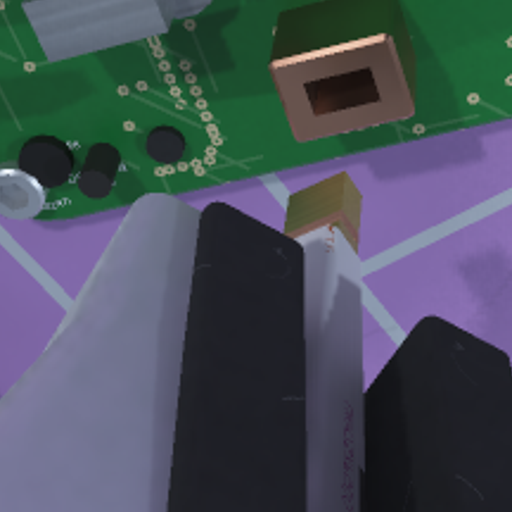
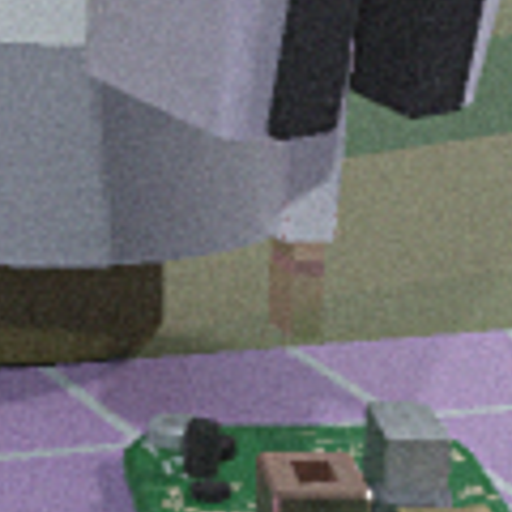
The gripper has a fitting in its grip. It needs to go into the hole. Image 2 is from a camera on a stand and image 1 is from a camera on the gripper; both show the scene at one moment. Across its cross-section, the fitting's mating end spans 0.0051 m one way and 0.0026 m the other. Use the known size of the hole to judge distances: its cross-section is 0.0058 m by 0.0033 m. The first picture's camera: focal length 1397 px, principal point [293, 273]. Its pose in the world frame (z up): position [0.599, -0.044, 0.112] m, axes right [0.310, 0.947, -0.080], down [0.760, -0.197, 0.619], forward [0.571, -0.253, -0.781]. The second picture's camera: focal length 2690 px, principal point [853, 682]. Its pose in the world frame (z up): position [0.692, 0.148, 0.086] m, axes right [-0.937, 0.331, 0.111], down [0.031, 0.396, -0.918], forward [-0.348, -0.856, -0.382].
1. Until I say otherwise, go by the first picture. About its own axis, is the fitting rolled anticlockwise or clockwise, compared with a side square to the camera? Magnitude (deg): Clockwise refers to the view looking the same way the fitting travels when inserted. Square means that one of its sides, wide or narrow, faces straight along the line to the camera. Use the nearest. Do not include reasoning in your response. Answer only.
Anticlockwise, 36°
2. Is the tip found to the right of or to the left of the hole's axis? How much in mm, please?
0 mm
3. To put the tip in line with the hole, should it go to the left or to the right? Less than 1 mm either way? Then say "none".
none
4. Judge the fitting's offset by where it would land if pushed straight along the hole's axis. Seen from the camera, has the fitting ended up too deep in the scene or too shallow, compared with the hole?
Too deep
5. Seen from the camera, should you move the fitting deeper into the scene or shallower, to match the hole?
Shallower
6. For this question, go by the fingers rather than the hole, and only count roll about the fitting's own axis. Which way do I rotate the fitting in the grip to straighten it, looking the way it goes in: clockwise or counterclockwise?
counterclockwise
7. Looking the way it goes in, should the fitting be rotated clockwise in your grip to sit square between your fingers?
No
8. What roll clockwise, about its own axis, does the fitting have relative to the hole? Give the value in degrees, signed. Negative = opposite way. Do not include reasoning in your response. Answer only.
-13
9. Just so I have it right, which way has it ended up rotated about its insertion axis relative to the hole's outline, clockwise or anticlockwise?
Anticlockwise
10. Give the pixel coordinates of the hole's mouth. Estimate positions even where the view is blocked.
[342, 92]
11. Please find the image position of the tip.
[325, 194]
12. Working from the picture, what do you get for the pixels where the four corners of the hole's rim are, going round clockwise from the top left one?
[302, 83], [370, 67], [381, 100], [314, 116]
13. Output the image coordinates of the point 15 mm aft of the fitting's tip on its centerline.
[310, 319]
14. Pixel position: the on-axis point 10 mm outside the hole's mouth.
[335, 159]
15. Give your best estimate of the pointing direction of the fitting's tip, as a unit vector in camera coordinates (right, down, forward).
[0.09, -0.62, 0.78]
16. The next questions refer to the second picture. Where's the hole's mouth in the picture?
[313, 471]
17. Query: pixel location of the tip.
[294, 330]
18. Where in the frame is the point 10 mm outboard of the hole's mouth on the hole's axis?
[318, 356]
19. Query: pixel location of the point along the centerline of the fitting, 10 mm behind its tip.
[298, 209]
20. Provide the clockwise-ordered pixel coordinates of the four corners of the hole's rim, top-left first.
[288, 460], [328, 460], [339, 483], [299, 483]
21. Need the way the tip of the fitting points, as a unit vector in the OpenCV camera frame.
[-0.11, 0.92, 0.38]
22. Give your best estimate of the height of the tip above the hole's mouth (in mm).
12 mm
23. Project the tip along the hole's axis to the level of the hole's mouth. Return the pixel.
[290, 466]
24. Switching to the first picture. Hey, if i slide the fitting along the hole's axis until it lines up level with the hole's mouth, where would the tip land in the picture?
[334, 113]
